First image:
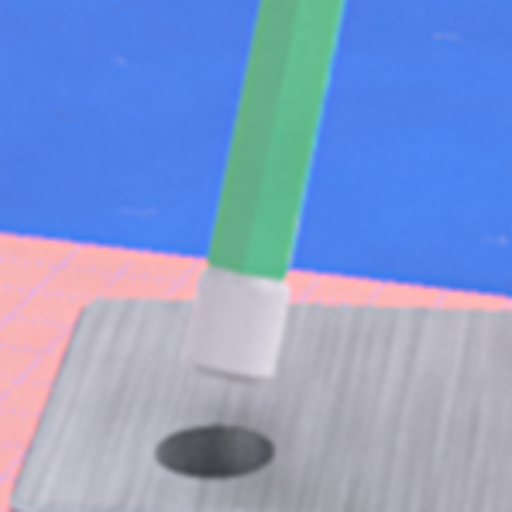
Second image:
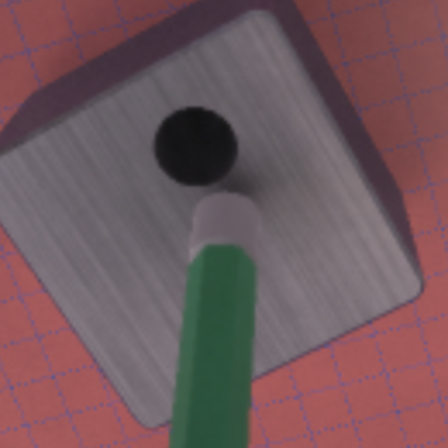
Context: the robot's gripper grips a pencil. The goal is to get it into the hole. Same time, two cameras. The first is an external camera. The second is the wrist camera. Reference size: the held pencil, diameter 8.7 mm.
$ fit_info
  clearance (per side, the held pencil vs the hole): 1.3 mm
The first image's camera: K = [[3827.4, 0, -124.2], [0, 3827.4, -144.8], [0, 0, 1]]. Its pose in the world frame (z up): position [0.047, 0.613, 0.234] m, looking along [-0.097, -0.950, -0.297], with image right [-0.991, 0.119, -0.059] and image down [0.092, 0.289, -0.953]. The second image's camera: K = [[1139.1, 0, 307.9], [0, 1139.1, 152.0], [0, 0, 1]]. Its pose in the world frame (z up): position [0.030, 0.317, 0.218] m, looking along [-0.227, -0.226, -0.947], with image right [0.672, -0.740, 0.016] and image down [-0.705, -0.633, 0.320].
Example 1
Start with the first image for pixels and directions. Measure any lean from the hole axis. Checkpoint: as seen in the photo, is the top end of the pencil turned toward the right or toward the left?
right
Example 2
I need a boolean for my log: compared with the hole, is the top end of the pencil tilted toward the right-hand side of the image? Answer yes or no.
yes
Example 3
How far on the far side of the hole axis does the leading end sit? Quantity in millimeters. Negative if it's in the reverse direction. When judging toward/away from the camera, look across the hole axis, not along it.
8.7
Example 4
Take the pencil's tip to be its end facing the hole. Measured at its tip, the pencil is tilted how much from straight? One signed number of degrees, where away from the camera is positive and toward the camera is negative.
-17°
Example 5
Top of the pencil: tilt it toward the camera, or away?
Toward
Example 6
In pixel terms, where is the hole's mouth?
(214, 451)
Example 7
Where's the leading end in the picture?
(225, 375)
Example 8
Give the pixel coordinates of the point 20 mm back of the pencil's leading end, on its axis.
(267, 169)
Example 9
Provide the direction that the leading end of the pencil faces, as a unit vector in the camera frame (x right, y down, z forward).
[-0.20, 0.98, 0.02]
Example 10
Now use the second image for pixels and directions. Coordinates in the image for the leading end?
(227, 211)
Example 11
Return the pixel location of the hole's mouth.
(195, 147)
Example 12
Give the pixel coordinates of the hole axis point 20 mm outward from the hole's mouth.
(182, 201)
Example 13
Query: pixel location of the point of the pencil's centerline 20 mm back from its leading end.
(218, 326)
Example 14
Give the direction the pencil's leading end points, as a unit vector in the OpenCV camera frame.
[0.00, -0.65, 0.76]
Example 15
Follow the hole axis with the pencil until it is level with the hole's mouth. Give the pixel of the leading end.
(228, 201)
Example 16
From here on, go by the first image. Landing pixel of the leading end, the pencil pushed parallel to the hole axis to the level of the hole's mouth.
(226, 410)
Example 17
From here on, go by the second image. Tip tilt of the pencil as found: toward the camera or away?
As found, the tip is tilted 22° toward the camera.
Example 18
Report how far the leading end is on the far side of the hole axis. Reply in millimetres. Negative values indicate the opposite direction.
6.7
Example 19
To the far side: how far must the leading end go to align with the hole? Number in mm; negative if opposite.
-6.7
